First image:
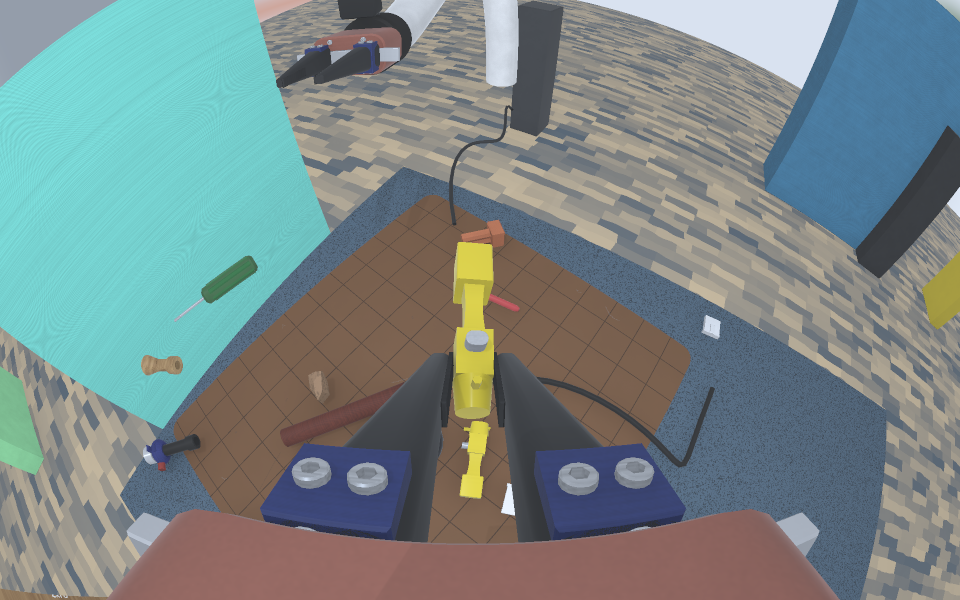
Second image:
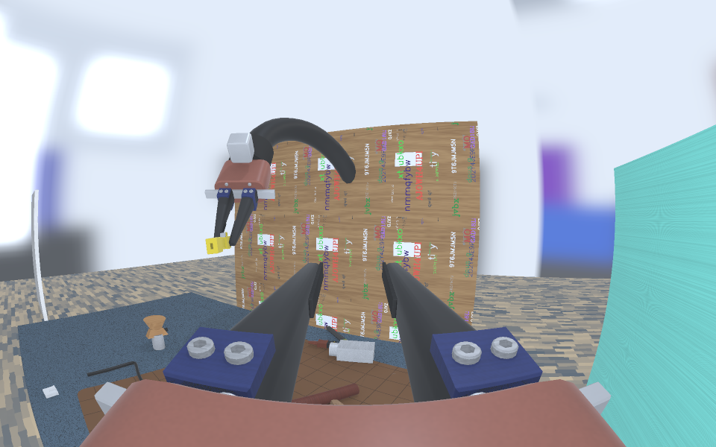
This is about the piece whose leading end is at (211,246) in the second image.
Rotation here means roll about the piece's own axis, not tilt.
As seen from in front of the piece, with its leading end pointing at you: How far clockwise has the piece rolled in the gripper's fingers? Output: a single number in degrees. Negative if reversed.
-7

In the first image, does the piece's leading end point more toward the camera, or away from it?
away

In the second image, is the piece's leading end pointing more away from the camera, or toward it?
toward

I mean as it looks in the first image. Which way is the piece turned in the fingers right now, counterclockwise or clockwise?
clockwise

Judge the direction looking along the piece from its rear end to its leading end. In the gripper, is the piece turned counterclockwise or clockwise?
clockwise
